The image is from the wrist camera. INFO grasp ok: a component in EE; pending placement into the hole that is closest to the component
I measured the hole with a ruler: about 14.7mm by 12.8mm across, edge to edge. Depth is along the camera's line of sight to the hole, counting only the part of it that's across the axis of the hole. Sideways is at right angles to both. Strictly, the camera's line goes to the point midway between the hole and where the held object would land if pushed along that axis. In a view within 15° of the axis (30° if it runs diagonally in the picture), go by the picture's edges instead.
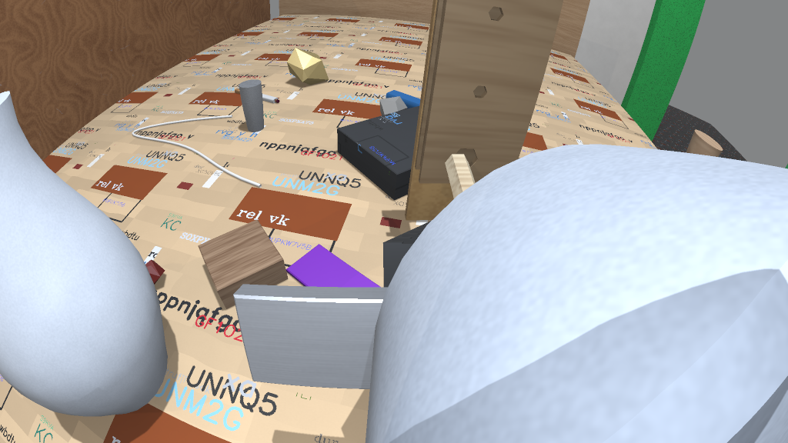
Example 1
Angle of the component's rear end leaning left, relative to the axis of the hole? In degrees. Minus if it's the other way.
4.3

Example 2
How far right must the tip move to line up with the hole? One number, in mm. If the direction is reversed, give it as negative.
5

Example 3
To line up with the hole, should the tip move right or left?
right

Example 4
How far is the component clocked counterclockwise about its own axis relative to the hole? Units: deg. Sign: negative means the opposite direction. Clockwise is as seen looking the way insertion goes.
4.8

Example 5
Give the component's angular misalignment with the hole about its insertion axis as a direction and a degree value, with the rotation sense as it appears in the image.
anticlockwise 4.8 deg

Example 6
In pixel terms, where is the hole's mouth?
(464,159)

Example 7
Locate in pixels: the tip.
(456,162)

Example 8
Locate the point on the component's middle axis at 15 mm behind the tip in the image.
(461,180)

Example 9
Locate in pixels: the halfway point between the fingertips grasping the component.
(474,229)

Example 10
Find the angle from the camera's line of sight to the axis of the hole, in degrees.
37.8

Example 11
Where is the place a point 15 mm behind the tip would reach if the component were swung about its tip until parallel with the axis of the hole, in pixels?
(464,179)

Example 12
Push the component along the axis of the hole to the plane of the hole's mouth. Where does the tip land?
(455,160)

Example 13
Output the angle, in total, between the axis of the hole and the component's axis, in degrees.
4.8
